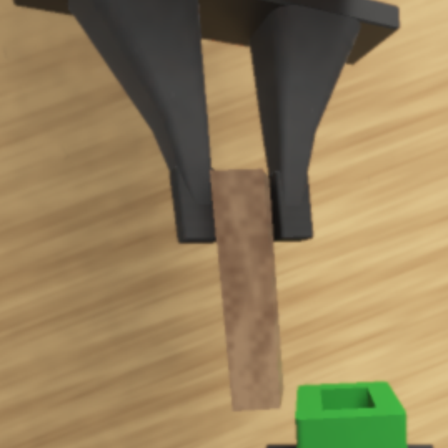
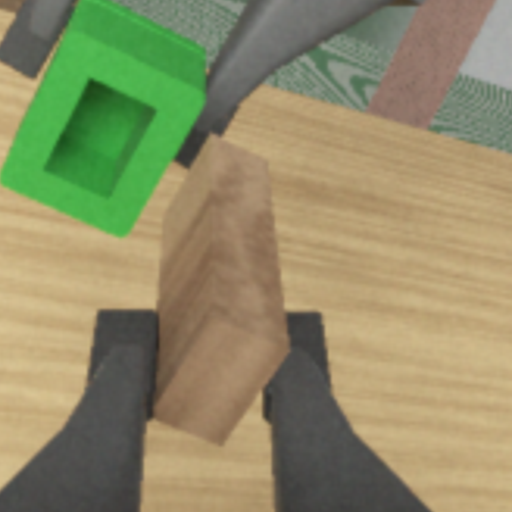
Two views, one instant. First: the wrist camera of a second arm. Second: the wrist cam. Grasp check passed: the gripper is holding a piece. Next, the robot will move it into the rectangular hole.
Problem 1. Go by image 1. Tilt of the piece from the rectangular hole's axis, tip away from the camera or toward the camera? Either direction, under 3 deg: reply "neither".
neither
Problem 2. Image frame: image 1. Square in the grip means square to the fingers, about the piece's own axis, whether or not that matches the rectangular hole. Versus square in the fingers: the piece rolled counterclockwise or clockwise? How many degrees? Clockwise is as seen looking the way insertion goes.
27 deg clockwise
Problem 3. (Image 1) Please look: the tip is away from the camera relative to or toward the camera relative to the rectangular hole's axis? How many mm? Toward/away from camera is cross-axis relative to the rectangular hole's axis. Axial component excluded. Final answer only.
1.3 mm toward
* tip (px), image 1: [259, 399]
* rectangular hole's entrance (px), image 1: [346, 397]
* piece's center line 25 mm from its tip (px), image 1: [252, 305]
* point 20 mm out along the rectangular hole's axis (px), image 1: [344, 324]
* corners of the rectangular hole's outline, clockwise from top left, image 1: [320, 389], [367, 387], [376, 407], [322, 410]
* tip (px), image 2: [214, 187]
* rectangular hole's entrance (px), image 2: [99, 140]
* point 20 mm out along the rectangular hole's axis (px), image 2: [86, 192]
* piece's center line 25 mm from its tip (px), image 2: [215, 260]
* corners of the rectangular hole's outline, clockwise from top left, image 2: [89, 76], [158, 109], [108, 200], [42, 170]
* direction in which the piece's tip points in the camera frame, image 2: [0.00, -0.46, 0.89]
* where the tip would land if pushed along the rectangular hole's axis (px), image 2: [214, 184]
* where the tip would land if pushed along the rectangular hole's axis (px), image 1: [260, 403]
